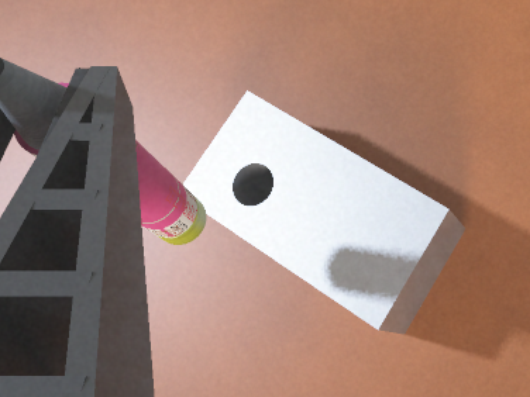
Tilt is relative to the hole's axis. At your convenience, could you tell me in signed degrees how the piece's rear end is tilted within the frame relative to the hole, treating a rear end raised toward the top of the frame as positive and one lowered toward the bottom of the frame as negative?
+7°

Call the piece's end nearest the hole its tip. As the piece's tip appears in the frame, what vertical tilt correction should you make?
Tip tilted up

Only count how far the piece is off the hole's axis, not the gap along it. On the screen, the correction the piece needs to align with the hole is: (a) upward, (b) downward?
(a) upward

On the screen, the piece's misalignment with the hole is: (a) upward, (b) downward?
(b) downward

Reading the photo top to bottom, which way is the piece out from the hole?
Toward the bottom

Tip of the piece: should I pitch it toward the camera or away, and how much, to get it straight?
Toward, 10°

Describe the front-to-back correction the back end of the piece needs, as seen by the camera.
Leaning away from the camera

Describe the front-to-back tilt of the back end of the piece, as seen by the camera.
Leaning toward the camera
